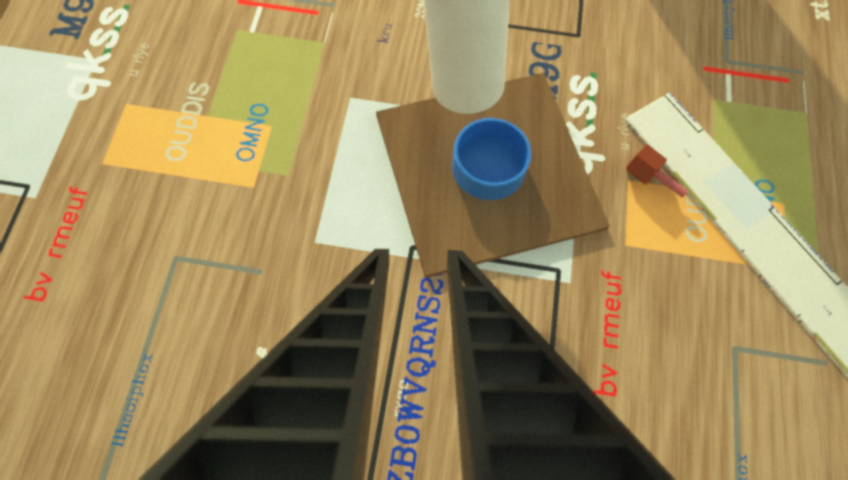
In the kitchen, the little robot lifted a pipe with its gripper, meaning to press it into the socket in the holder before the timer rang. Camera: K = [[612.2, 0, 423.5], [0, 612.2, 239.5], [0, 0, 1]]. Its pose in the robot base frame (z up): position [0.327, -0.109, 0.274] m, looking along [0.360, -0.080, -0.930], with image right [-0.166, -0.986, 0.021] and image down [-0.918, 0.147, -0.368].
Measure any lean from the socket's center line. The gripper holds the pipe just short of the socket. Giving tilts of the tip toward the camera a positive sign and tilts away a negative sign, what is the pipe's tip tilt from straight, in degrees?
+2.9°

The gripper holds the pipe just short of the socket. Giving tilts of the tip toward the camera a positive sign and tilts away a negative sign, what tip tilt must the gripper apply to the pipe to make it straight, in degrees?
-2.9°

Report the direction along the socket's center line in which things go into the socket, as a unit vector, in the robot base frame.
[0.00, 0.00, -1.00]

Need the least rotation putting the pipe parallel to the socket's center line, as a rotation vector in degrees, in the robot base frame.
[5, -5, 0]

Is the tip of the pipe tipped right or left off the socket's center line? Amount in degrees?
6.4 deg right

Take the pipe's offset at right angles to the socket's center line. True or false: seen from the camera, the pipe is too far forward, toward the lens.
False

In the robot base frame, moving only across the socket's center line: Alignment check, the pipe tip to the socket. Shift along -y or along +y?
-y

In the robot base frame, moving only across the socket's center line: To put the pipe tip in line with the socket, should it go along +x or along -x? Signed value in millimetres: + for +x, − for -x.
-14.1

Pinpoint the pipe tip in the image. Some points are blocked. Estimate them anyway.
(468, 84)

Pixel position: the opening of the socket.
(492, 150)

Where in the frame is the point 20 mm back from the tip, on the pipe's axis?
(467, 51)

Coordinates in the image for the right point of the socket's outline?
(527, 157)

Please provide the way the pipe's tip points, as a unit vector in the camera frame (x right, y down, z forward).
[0.08, 0.43, 0.90]

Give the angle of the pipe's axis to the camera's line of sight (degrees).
39.8

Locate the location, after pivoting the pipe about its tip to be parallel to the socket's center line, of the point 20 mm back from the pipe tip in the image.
(472, 54)

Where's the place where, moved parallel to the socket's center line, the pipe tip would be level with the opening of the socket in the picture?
(461, 128)

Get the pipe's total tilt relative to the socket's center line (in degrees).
7.1
